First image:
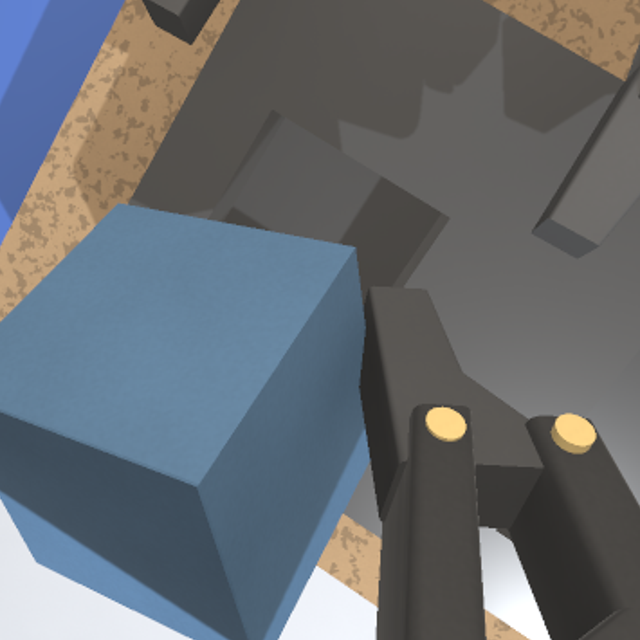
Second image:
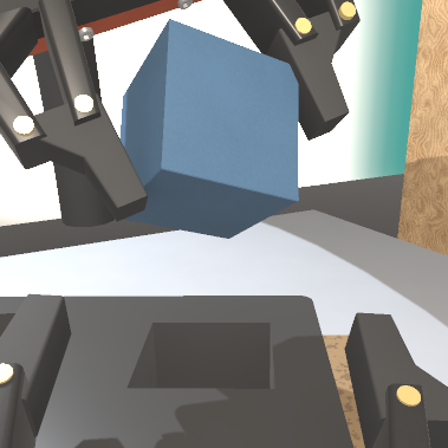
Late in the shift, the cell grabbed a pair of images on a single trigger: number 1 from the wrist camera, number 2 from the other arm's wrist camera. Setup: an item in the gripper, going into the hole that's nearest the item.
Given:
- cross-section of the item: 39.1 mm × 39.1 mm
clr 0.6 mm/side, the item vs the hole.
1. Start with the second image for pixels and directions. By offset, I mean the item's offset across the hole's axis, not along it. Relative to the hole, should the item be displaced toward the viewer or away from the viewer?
Toward the viewer

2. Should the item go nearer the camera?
Yes

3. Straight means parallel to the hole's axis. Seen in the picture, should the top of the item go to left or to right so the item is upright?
left

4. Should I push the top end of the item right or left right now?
Left

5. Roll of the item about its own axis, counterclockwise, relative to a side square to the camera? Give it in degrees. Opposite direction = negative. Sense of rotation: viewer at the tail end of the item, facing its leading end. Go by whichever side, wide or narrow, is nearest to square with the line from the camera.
25

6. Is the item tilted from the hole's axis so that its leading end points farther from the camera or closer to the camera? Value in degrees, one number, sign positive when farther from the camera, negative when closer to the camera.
-34

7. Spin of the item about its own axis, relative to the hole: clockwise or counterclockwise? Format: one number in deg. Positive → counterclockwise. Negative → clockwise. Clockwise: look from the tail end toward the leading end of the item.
30
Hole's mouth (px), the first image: [305, 248]
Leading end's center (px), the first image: [251, 322]
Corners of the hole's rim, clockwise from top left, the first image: [272, 109], [450, 218], [338, 382], [174, 276]
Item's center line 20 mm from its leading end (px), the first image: [184, 415]
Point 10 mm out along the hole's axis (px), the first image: [298, 257]
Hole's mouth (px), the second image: [206, 351]
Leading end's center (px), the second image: [201, 210]
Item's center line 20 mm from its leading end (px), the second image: [203, 145]
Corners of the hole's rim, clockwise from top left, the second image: [152, 322], [270, 322], [275, 388], [126, 388]
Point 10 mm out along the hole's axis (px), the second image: [205, 322]
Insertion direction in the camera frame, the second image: [0.03, 0.92, 0.38]
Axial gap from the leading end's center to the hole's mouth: 43 mm
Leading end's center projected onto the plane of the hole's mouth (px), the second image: [206, 344]
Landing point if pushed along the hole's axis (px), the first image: [294, 267]

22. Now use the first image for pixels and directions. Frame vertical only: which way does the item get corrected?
Toward the top

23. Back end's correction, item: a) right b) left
a
